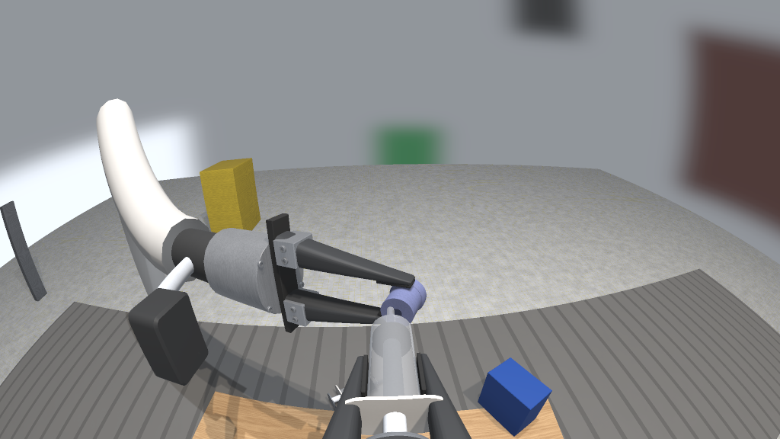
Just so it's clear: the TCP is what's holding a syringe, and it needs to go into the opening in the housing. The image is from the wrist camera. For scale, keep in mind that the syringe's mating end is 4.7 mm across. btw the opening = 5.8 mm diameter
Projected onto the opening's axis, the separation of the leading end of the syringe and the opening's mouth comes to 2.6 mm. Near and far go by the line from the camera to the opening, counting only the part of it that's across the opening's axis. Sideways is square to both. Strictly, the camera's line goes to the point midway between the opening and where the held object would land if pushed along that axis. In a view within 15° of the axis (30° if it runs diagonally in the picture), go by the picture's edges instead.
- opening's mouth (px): (396,313)
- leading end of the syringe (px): (390,309)
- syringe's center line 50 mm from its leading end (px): (393,376)
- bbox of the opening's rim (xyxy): [391, 308, 401, 317]
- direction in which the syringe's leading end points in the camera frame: [-0.02, -0.27, 0.96]
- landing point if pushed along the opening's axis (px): (392,307)
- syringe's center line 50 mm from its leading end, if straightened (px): (348,371)
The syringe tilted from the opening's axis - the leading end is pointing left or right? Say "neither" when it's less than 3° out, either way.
left
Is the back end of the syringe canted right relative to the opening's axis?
yes
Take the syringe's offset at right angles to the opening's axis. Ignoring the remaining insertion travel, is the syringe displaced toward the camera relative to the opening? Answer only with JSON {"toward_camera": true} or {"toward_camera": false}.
{"toward_camera": true}
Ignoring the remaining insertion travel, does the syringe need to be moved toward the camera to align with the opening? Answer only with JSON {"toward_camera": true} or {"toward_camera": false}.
{"toward_camera": false}
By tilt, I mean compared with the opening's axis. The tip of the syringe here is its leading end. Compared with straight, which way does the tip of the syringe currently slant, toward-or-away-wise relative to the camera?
Away from the camera
